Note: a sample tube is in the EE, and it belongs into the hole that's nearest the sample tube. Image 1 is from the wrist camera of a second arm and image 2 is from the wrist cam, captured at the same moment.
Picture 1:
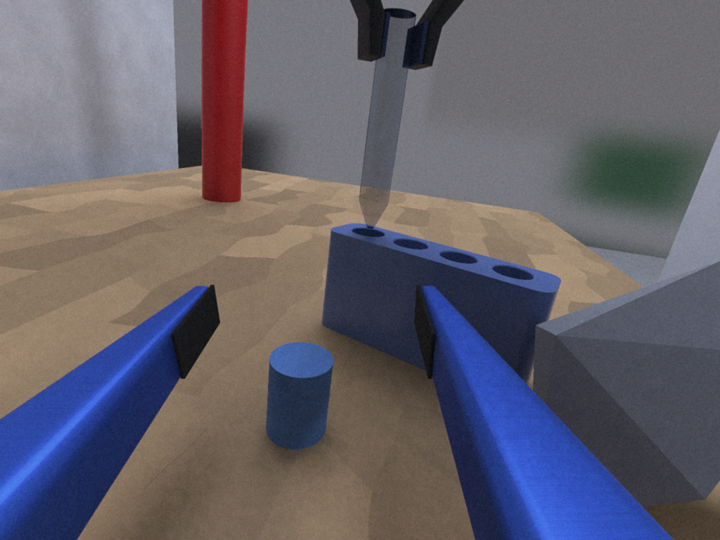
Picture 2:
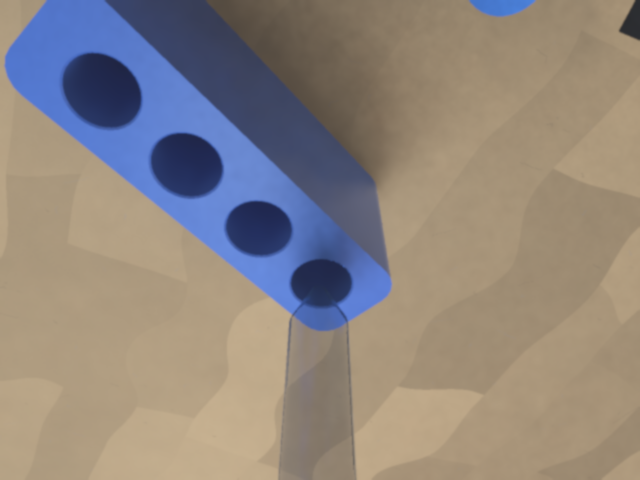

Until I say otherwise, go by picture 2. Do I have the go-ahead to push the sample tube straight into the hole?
Yes. It's lined up and straight, so guide it straight in.
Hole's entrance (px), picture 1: (368, 231)
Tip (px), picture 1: (370, 227)
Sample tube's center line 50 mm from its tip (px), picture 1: (382, 133)
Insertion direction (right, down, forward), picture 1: [-0.12, 0.93, 0.34]
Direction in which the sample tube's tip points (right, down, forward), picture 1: [-0.12, 0.93, 0.34]
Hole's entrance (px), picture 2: (321, 284)
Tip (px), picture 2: (318, 290)
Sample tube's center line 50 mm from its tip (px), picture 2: (317, 437)
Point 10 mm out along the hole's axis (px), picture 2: (321, 307)
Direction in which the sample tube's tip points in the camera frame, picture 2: [0.00, -0.58, 0.82]
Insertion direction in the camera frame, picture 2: [0.00, -0.58, 0.82]
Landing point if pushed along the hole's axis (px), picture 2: (319, 284)
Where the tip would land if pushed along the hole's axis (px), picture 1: (369, 232)

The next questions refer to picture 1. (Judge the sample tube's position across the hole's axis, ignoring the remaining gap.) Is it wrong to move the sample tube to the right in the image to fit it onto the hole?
Yes

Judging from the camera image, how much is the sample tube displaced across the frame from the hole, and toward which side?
0.6 mm toward the right
